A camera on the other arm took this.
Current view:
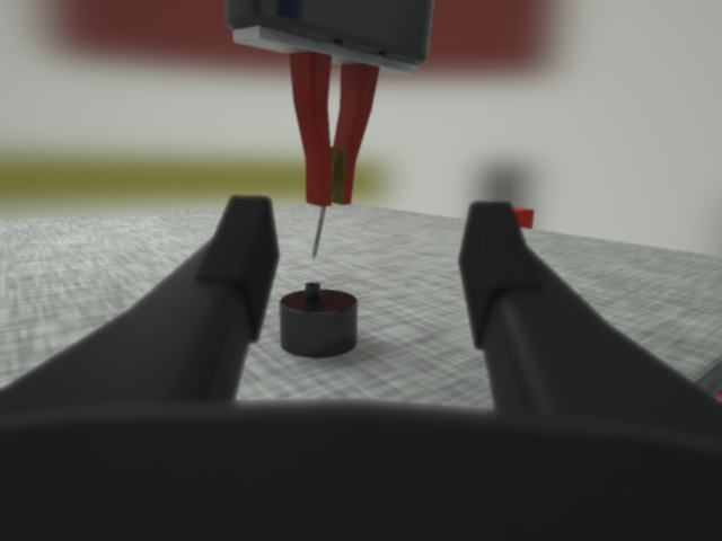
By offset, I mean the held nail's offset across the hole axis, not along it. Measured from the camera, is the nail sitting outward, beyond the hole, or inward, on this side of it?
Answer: Outward
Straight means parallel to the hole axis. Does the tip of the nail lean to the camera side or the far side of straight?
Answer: It leans to the camera side, by 8°.
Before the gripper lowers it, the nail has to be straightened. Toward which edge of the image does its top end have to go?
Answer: Left
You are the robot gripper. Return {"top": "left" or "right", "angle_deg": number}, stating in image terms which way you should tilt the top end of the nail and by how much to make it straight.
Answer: {"top": "left", "angle_deg": 11}
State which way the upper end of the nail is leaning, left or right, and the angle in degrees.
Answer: Right, 11 degrees
